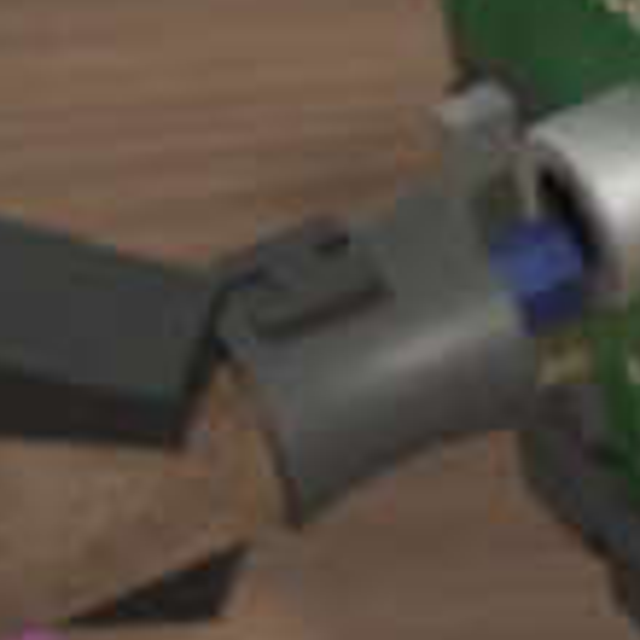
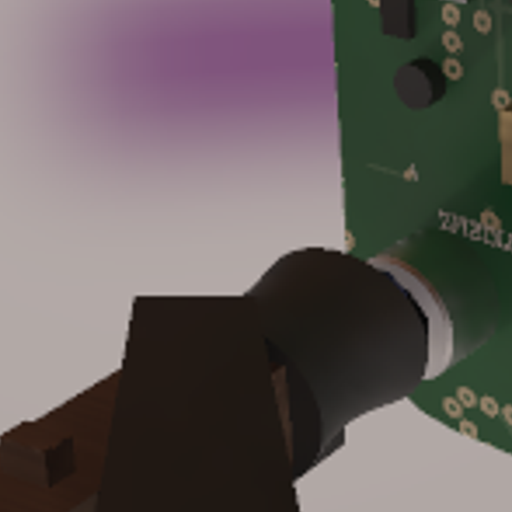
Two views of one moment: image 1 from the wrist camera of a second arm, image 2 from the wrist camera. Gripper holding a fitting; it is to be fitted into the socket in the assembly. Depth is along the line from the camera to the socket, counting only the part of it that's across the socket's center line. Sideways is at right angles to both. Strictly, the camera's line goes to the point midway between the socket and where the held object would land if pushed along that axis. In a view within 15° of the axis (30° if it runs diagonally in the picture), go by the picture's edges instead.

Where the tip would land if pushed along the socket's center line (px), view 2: [387, 296]
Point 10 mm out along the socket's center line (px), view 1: [414, 291]
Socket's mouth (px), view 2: [397, 320]
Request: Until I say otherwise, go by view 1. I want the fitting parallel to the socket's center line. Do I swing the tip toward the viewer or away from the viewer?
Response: Away
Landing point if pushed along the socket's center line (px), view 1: [579, 256]
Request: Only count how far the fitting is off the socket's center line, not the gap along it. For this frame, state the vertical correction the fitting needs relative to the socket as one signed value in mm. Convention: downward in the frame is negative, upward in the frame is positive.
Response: +2 mm
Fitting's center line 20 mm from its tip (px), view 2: [237, 396]
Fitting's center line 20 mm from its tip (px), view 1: [245, 404]
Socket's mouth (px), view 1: [566, 220]
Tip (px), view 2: [380, 299]
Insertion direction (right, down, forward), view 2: [0.70, -0.24, 0.67]
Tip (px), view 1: [567, 262]
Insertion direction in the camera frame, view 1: [0.82, -0.41, 0.41]
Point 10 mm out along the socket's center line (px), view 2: [321, 368]
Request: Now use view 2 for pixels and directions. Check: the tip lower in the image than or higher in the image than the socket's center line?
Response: Higher
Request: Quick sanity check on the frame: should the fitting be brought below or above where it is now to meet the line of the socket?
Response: Below
